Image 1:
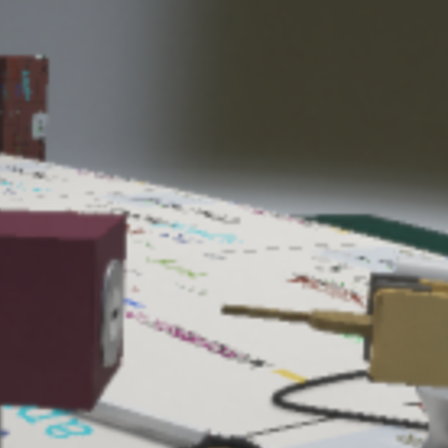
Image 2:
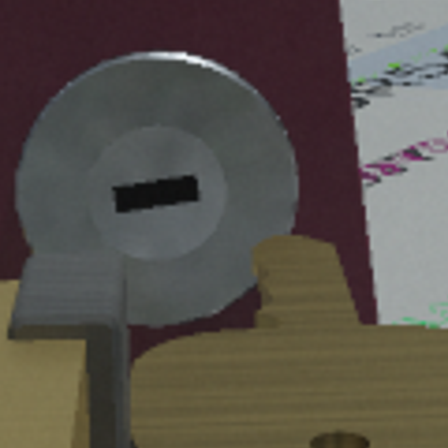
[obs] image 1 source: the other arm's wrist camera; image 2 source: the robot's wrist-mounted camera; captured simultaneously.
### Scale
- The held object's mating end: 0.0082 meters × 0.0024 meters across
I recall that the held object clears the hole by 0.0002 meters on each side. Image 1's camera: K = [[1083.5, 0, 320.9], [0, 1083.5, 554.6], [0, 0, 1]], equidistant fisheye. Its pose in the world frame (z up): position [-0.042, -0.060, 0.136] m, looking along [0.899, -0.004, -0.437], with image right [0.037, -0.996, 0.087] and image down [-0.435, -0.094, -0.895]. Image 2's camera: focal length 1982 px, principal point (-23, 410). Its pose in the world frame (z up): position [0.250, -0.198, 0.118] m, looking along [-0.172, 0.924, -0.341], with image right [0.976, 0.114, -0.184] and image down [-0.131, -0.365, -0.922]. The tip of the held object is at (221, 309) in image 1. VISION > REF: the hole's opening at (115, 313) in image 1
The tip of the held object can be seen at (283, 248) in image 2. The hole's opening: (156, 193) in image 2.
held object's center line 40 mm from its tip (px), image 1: (366, 325)
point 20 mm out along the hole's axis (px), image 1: (189, 318)
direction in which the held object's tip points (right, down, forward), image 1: [-0.99, -0.11, -0.06]
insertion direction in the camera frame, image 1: [-1.00, -0.08, -0.03]
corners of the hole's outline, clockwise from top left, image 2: (112, 187), (196, 173), (200, 200), (116, 213)
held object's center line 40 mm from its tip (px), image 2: (329, 428)
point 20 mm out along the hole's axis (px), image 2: (155, 249)
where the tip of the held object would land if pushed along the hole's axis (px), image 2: (268, 171)
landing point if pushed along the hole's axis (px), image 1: (123, 302)
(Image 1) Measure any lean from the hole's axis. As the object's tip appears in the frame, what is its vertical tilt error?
Tip tilted up
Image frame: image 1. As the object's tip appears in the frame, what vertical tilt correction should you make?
Tip tilted down
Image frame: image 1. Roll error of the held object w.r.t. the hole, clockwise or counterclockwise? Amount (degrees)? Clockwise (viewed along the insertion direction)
clockwise, 7°
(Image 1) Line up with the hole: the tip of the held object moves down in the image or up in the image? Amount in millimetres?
down, 3 mm
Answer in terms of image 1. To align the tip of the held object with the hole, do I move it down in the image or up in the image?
down
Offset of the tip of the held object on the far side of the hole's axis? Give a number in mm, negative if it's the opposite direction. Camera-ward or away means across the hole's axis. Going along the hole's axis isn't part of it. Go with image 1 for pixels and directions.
+11
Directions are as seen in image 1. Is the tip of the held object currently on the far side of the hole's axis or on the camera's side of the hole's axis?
far side
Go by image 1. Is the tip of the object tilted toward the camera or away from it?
toward
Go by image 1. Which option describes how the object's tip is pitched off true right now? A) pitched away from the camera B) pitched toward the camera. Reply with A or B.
B
